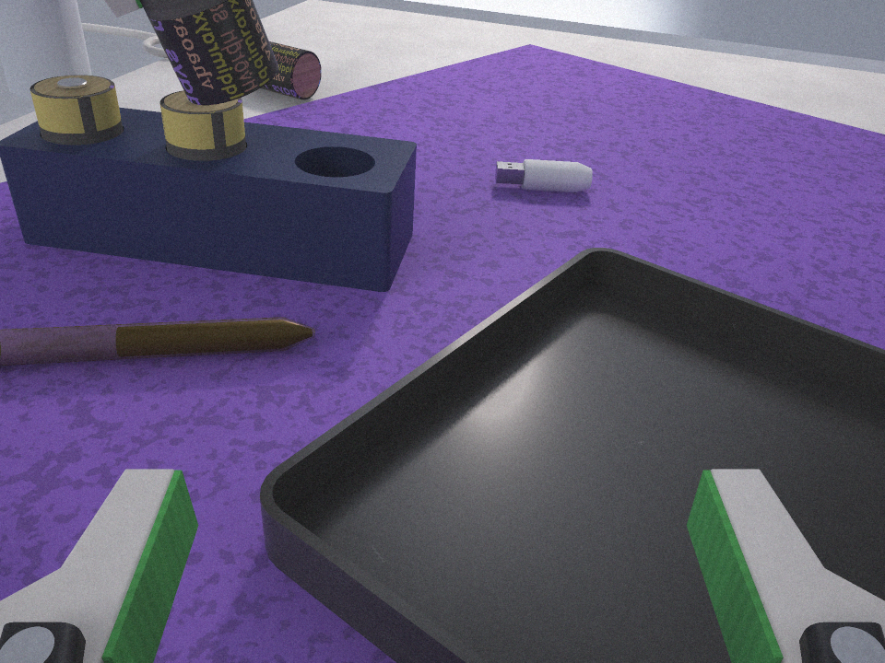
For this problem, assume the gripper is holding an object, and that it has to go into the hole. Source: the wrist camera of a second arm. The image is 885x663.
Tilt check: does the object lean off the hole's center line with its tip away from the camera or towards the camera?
away
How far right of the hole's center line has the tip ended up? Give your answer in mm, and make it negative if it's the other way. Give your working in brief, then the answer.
Tip at [233, 82], hole at [335, 161]
Gap along the axis ≈ 34.2 mm
Pushed straight in, it lands at [244, 198]
Its miss has a component of 92.0 px left
Scale that way ≈ 3.21 px/mm
Offset = 92.0 / 3.21 = 28.7 mm
Answer: -28.7
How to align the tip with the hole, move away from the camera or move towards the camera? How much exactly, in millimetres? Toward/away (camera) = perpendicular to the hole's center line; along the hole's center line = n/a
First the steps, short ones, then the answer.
Tip at [233, 82], hole at [335, 161]
Gap along the axis ≈ 34.2 mm
Pushed straight in, it lands at [244, 198]
Its miss has a component of 35.4 px towards the camera
Scale that way ≈ 1.27 px/mm
Offset = 35.4 / 1.27 = 27.9 mm
Answer: 27.9 mm away
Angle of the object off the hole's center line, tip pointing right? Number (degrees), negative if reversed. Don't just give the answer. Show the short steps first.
Tip at [233, 82]
20 mm back along its center line: [201, 8]
If it were straight, that would be at [226, 3]
The difference has a component of 24.9 px left
At about 4.06 px/mm, that's 24.9 / 4.06 = 6.1 mm
Its top leans asin(6.1 / 20) = 18° that way, so its tip points right
Answer: 18
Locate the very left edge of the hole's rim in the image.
[294, 161]
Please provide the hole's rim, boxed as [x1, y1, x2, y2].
[294, 146, 374, 177]
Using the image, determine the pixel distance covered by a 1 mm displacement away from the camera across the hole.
1.2
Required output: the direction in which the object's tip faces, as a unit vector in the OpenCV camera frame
[0.23, 0.71, 0.66]
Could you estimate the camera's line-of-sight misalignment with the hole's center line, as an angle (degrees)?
68
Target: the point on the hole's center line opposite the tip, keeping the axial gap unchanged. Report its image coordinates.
[333, 56]
